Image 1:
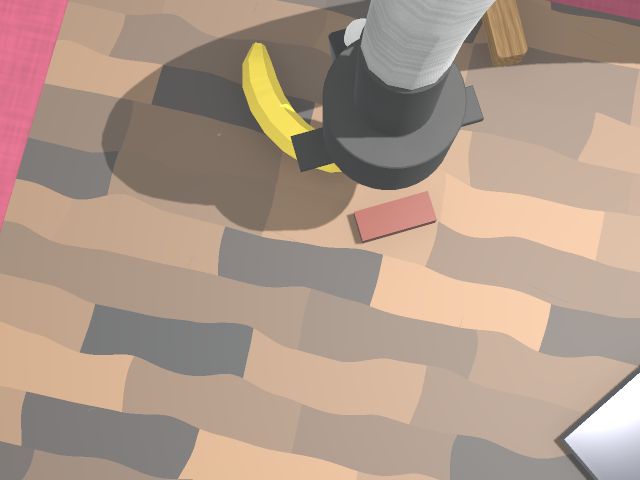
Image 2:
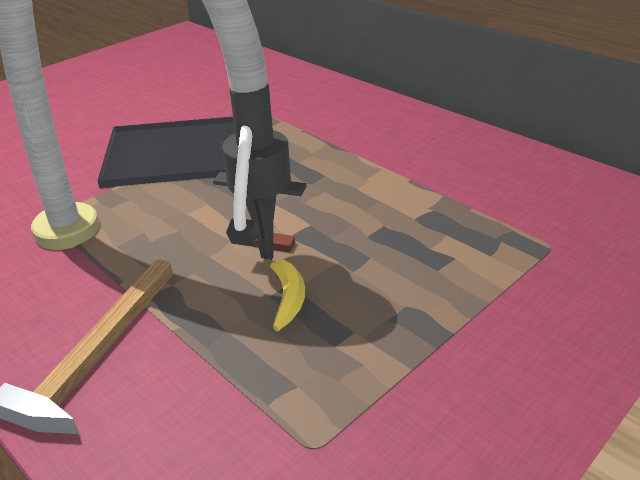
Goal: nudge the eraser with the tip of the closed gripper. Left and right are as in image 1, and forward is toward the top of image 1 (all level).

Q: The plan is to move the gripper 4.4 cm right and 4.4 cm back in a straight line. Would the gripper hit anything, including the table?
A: Yes.
